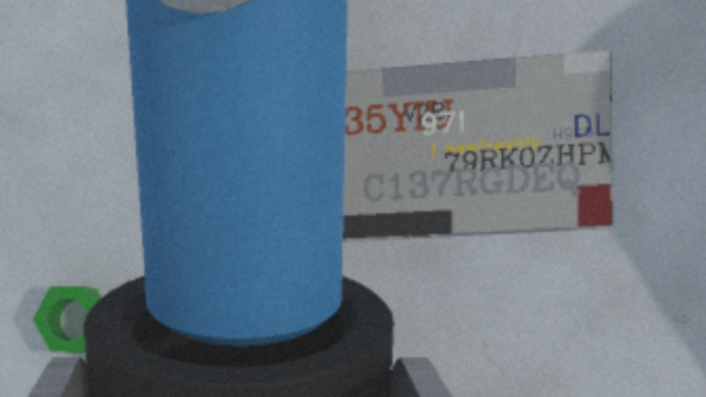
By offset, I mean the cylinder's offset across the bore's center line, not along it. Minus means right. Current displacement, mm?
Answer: -0.7 mm

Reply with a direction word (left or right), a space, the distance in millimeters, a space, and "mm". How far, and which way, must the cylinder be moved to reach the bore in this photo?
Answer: left 0.7 mm
